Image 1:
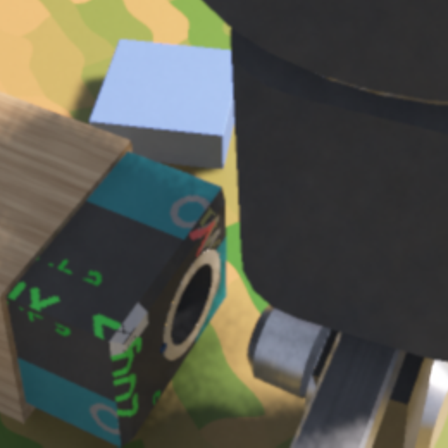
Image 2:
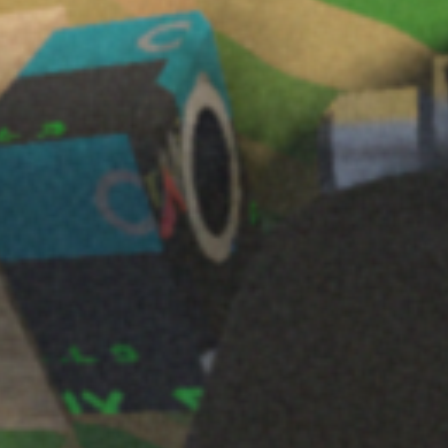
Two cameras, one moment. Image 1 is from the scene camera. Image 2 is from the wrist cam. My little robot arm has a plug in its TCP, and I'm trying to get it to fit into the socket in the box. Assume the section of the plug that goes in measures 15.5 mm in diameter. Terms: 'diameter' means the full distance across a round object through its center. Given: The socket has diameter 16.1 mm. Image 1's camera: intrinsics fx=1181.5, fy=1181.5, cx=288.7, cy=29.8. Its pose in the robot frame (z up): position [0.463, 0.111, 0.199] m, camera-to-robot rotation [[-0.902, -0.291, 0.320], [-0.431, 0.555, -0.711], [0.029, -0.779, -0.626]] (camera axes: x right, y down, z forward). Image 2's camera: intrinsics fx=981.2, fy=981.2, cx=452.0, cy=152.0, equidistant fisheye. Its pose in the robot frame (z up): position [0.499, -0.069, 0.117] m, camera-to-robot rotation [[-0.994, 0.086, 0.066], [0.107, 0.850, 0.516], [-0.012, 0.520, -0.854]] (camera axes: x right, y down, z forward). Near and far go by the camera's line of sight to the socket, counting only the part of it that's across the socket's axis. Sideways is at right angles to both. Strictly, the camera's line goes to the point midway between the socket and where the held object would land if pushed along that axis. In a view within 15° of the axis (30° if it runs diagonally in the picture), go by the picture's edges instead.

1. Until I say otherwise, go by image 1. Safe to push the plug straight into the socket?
Yes. It's lined up and straight, so guide it straight in.
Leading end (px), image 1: (260,332)
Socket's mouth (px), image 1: (192,304)
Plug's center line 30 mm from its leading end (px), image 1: (413,396)
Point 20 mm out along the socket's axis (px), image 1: (288,344)
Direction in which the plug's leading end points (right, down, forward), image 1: [-0.90, -0.29, 0.32]
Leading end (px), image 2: (327,161)
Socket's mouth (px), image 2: (212,171)
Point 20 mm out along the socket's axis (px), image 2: (374,157)
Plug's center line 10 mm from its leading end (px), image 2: (410,154)
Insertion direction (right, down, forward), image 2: [-0.99, 0.09, 0.07]
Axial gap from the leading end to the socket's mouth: 14 mm
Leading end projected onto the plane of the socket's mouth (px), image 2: (212,171)
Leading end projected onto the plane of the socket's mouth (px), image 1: (192,304)
